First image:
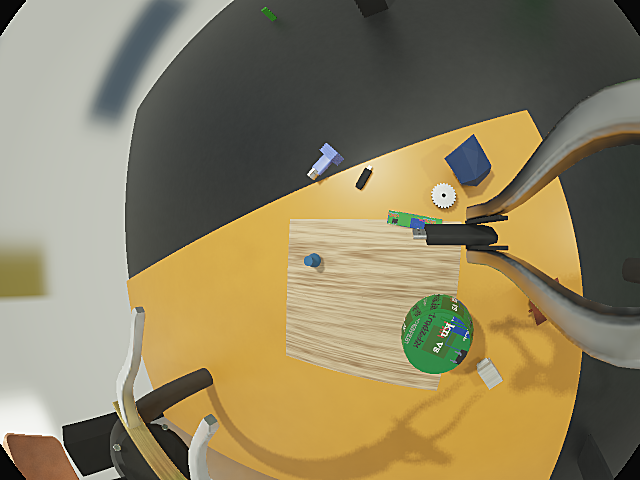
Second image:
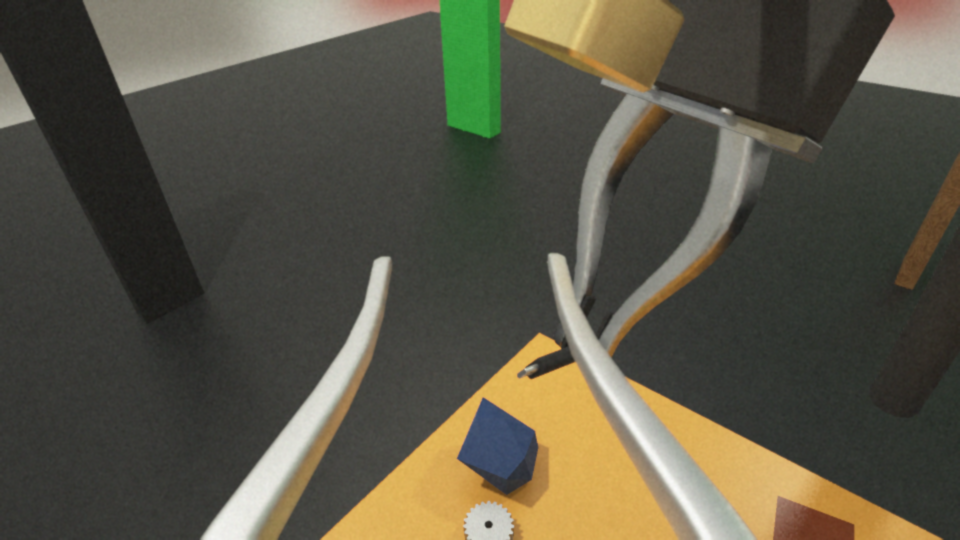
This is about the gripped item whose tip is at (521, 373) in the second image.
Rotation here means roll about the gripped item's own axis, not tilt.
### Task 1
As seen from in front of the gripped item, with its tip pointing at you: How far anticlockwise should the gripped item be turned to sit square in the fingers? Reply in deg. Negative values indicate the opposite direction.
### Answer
31.9
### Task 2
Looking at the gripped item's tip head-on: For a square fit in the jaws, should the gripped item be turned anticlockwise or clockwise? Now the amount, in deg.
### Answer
31.9° anticlockwise
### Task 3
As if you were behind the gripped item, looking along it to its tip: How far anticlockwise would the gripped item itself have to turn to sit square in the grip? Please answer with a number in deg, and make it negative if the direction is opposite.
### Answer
-31.9
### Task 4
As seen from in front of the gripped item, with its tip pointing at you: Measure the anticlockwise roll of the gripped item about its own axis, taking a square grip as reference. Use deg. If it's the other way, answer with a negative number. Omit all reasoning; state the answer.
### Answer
-31.9
